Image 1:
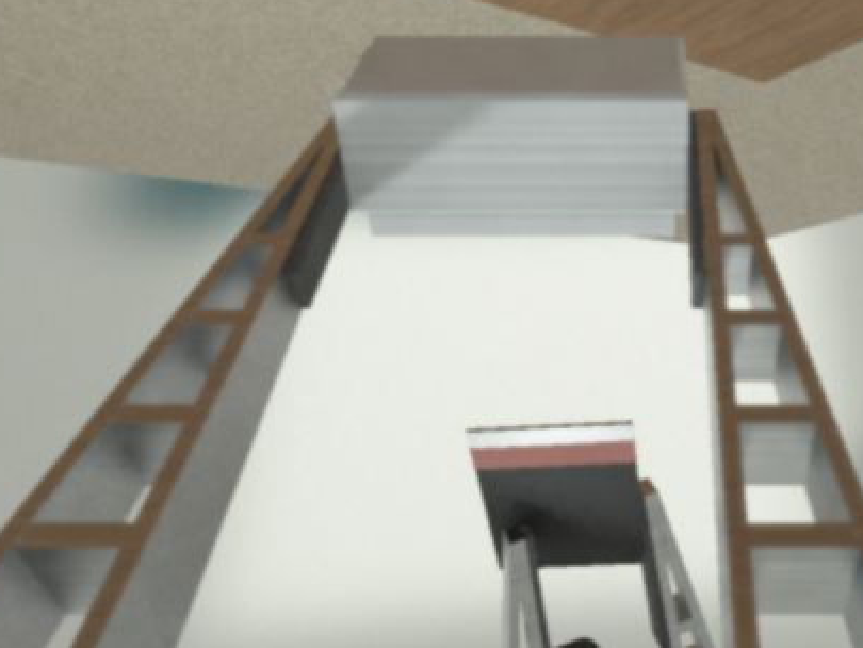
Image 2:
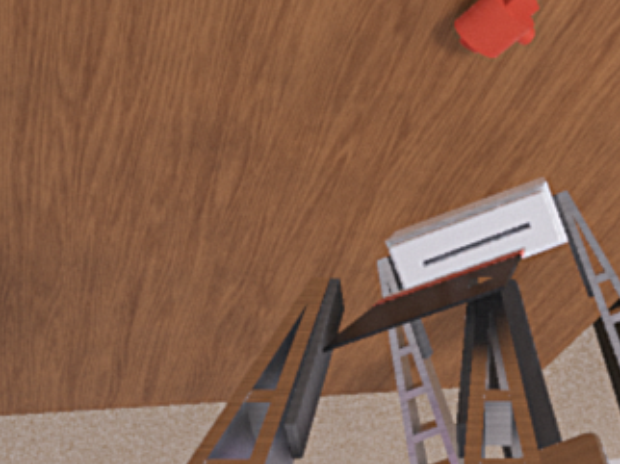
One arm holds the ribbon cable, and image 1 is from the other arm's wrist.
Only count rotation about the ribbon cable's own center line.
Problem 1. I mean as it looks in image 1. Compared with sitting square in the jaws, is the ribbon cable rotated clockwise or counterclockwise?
Clockwise
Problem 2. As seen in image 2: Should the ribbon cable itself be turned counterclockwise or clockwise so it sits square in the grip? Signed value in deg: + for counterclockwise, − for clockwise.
-20
